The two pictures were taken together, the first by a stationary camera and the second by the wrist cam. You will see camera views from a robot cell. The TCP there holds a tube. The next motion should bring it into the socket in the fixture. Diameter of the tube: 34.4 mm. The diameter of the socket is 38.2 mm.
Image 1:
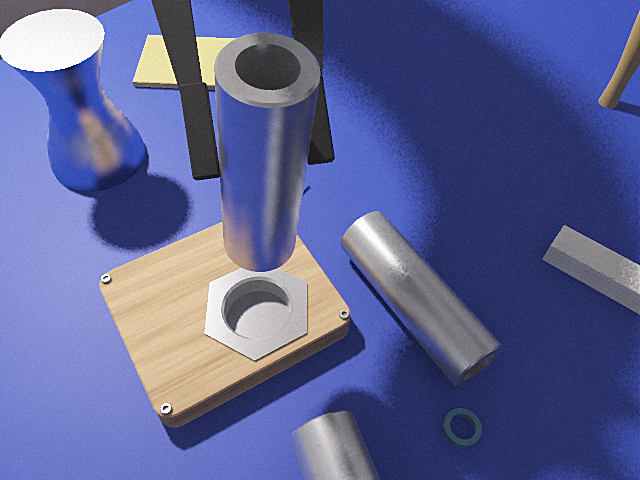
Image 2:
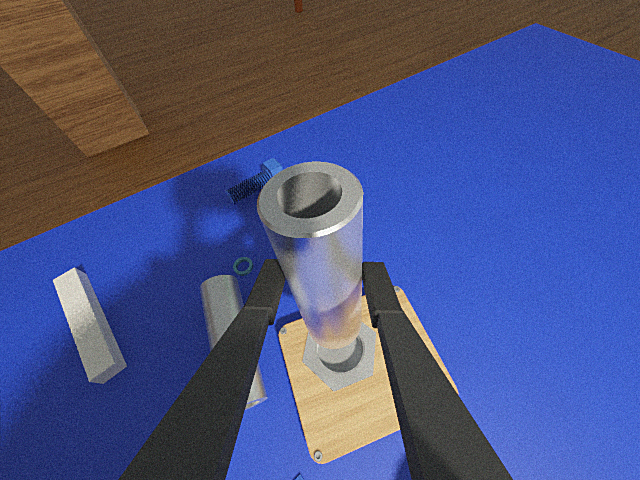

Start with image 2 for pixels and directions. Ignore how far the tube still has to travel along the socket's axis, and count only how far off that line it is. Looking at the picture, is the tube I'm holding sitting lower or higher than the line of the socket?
higher

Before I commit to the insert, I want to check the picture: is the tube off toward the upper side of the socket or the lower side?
It's off toward the upper side in the picture.

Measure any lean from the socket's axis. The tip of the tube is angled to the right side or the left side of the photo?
It is angled to the right side.

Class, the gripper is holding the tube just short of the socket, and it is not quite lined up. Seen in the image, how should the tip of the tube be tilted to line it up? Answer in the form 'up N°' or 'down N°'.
up 5°

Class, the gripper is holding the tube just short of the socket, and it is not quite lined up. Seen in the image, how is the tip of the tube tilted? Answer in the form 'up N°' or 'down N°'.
down 5°
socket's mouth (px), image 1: (257, 307)
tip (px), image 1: (259, 240)
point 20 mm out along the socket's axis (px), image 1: (255, 289)
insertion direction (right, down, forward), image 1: [-0.03, 0.58, 0.81]
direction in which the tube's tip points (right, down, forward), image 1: [-0.12, 0.52, 0.85]
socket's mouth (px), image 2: (340, 346)
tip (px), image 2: (333, 320)
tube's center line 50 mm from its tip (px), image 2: (326, 282)
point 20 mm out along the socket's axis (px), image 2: (340, 341)
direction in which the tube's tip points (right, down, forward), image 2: [0.11, 0.61, 0.79]
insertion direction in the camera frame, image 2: [0.04, 0.54, 0.84]
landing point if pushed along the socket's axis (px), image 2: (334, 344)
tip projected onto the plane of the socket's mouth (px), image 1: (266, 309)
